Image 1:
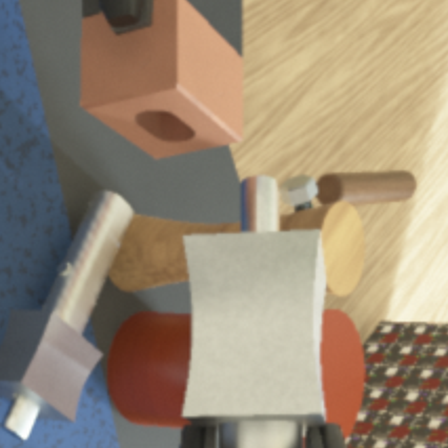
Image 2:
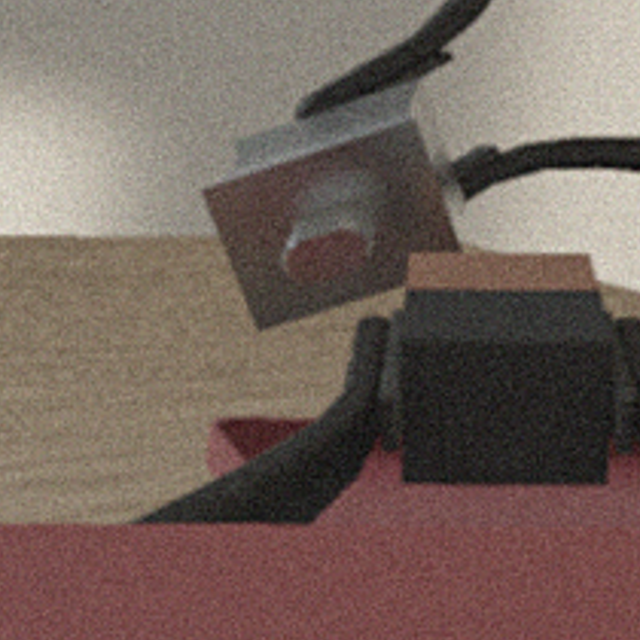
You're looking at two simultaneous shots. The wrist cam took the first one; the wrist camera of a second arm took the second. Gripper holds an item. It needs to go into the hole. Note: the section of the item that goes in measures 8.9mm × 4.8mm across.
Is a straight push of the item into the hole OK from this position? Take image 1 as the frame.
Not yet. Turn the item 19° counterclockwise, as seen from its back end. Move the item 12 mm left and 13 mm to the near side. Then push it straight in.

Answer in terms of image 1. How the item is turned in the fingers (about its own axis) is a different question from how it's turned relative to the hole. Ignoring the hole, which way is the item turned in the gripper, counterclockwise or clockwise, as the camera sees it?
It's turned counterclockwise in the gripper.

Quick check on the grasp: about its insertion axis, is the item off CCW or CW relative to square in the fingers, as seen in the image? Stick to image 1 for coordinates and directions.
CCW

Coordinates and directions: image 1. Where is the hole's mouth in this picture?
(165, 126)

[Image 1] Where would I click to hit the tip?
(260, 187)

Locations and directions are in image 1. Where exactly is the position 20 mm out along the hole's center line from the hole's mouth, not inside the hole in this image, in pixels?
(164, 286)

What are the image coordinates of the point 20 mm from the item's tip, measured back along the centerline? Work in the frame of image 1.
(260, 332)

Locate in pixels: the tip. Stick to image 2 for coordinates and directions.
(325, 257)

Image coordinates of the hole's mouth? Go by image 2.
(498, 315)

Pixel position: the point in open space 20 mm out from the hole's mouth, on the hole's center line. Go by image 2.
(494, 253)

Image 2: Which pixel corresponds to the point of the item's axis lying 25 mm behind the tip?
(345, 191)

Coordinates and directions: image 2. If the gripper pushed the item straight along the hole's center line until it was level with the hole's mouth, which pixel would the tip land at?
(323, 265)

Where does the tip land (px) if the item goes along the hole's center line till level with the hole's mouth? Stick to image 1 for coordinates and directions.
(259, 167)
